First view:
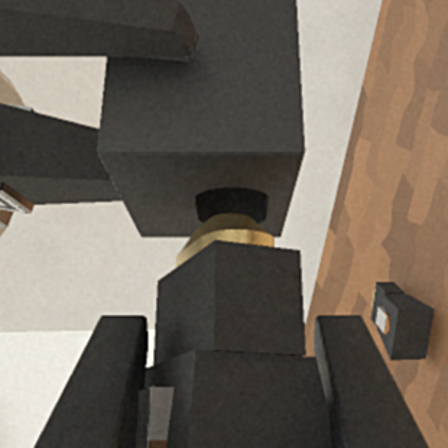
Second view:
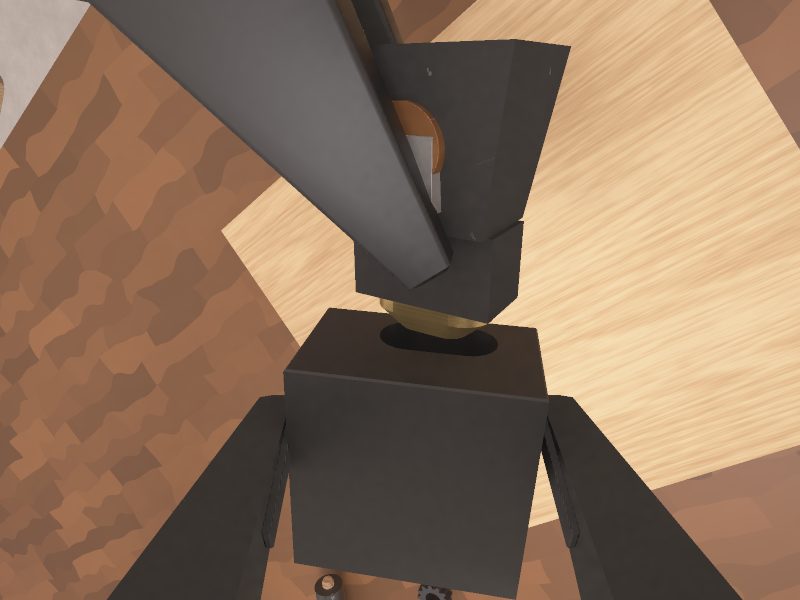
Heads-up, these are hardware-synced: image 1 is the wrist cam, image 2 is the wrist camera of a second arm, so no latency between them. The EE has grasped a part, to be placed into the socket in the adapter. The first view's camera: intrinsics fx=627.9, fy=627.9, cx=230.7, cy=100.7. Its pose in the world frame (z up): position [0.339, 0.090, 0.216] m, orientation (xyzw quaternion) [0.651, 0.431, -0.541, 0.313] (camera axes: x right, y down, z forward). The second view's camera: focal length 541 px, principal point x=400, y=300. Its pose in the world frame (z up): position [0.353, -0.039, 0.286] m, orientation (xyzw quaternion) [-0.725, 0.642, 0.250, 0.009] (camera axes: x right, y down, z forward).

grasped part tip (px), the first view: x=223, y=226
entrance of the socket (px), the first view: x=231, y=209
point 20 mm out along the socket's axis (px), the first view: x=232, y=333
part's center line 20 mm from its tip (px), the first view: x=222, y=353
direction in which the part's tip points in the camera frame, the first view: [0.00, -0.88, 0.48]
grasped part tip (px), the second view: x=434, y=327
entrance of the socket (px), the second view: x=438, y=338
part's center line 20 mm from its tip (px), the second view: x=436, y=226
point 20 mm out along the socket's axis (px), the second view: x=445, y=241
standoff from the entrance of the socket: 0.0031 m
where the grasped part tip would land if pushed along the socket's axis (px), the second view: x=433, y=341
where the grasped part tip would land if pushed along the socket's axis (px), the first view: x=223, y=208

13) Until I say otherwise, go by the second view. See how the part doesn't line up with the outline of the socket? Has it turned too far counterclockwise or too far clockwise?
clockwise

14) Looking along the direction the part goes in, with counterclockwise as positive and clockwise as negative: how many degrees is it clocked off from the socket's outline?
-23°

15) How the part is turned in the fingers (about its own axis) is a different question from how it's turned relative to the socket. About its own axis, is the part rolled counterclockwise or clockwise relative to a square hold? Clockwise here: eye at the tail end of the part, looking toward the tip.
clockwise

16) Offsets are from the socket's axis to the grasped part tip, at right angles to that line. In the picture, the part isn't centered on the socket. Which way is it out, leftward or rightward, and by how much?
Leftward, 0.8 mm

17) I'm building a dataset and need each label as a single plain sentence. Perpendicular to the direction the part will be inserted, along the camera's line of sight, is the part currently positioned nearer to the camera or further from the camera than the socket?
It is positioned nearer to the camera.

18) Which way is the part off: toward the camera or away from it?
Toward the camera, 1.4 mm.

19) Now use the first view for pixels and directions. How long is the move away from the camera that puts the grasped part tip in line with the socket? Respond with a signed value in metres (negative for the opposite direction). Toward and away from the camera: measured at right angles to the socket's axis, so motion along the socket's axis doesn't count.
0.0007

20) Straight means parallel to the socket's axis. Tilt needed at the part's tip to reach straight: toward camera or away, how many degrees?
Toward, 2°

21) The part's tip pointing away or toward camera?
away
